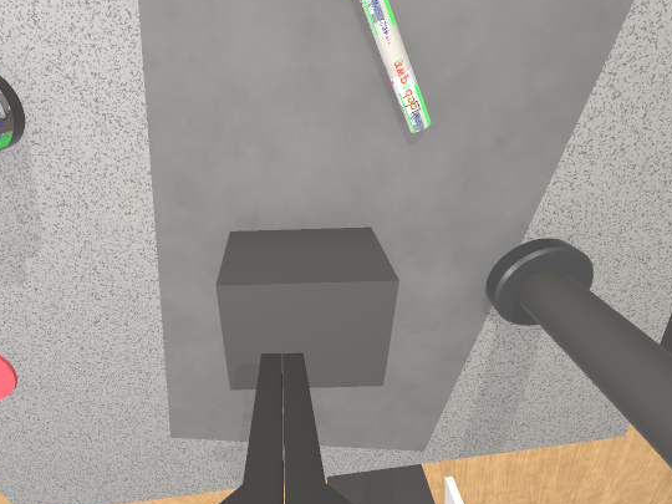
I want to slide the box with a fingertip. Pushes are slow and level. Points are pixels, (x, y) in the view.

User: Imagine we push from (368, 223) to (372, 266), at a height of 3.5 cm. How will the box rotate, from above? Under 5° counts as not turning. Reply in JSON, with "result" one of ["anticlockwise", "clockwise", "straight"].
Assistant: {"result": "clockwise"}
